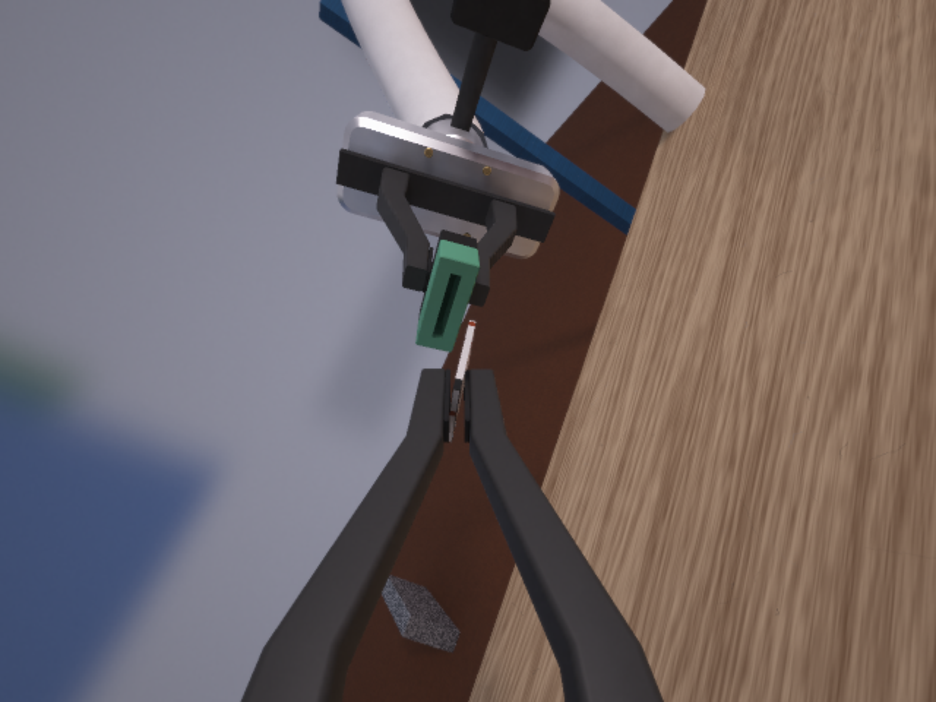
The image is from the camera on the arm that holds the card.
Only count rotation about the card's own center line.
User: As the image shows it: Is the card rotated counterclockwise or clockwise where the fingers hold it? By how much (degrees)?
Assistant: clockwise, 6 degrees
